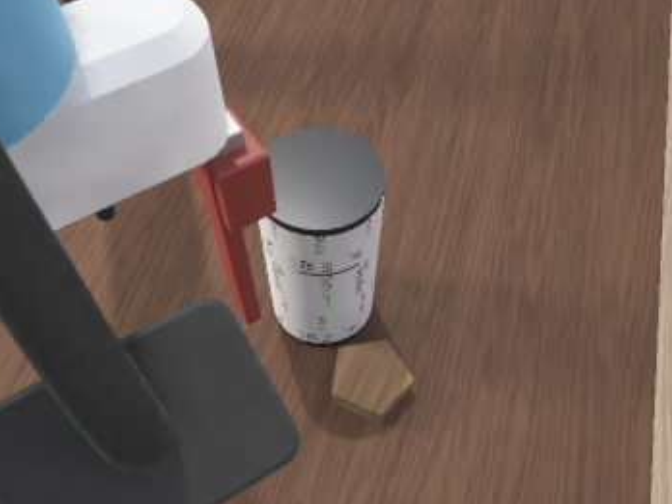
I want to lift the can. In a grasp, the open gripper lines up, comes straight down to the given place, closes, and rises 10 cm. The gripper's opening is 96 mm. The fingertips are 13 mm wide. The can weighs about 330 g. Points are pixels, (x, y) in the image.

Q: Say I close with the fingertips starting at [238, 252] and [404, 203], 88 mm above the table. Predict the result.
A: It's held firmly, and lifts cleanly.
